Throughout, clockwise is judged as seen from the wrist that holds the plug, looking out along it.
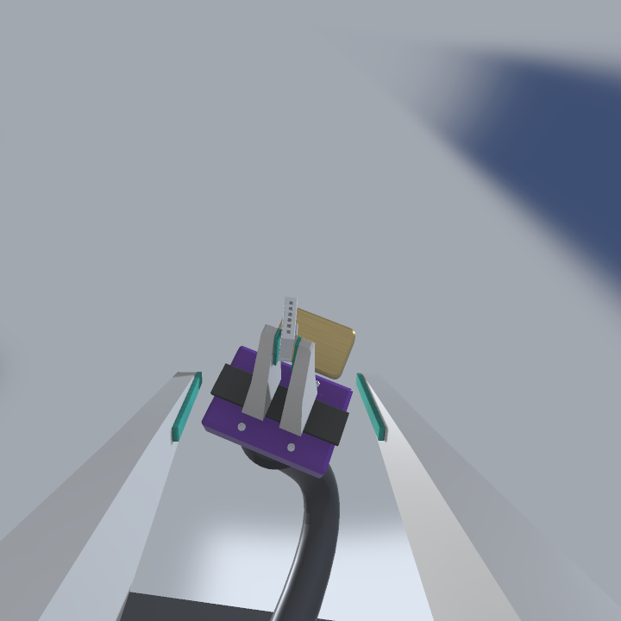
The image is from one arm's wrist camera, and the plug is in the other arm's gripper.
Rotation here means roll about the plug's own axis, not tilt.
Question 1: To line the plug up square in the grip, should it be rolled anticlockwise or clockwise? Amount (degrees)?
anticlockwise, 17.6°
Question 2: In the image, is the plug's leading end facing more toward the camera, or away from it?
toward
